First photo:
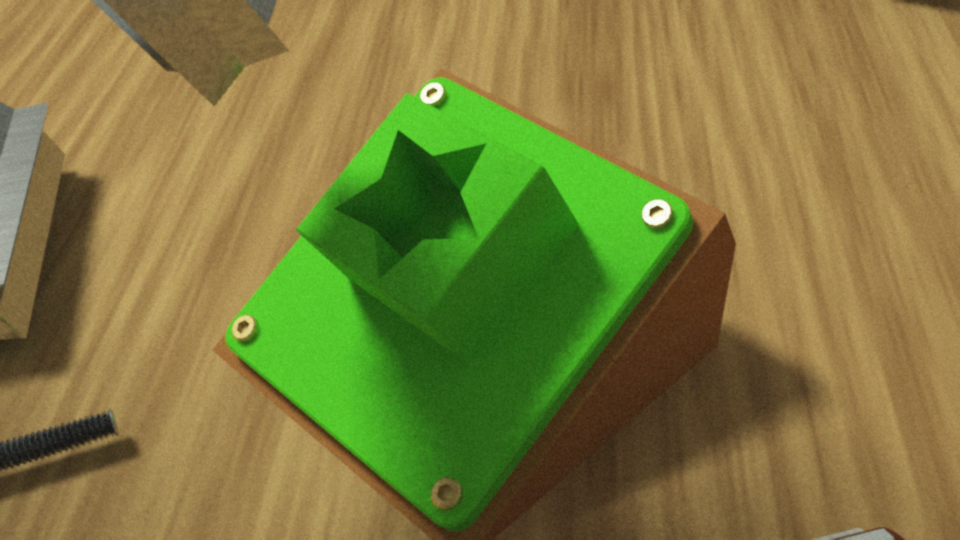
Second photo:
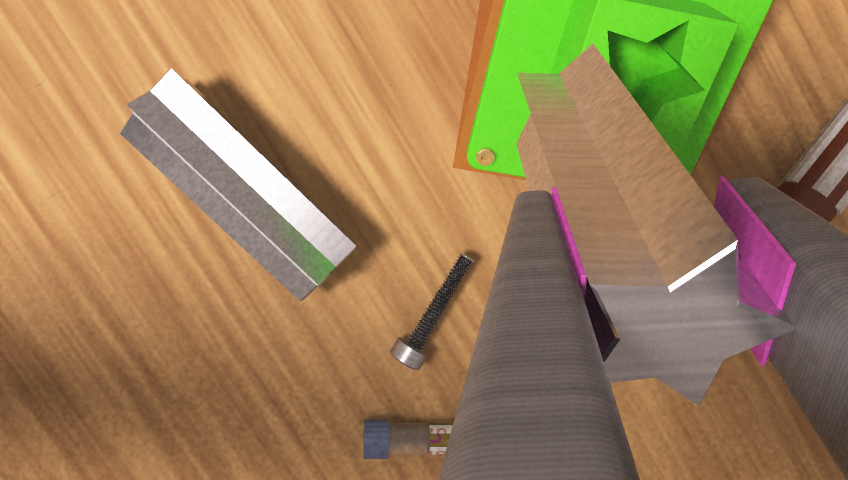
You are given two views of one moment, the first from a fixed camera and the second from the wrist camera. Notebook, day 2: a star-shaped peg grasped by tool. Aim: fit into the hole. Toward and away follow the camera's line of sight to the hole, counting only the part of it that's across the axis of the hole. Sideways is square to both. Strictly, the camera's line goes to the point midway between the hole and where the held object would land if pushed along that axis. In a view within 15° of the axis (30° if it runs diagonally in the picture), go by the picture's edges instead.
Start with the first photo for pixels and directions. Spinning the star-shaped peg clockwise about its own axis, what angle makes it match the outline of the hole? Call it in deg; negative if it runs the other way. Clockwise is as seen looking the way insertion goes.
15

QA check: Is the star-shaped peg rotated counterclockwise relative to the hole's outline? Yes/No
Yes

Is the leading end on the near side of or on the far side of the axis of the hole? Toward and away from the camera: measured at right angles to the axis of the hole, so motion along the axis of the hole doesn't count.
far side

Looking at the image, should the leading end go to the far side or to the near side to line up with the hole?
near side
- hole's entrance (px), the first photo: x=414, y=198
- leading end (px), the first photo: x=233, y=43
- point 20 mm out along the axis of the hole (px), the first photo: x=365, y=141
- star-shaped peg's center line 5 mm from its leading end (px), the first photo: x=216, y=25
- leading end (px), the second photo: x=568, y=104
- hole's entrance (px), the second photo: x=644, y=78
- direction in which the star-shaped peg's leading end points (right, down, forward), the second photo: [0.01, -0.55, 0.83]
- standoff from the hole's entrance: 32.1 mm
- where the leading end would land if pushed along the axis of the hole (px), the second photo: x=542, y=58
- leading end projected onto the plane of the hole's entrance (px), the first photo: x=321, y=140

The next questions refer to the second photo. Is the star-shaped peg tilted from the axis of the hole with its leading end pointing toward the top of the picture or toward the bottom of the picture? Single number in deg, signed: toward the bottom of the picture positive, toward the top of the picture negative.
0
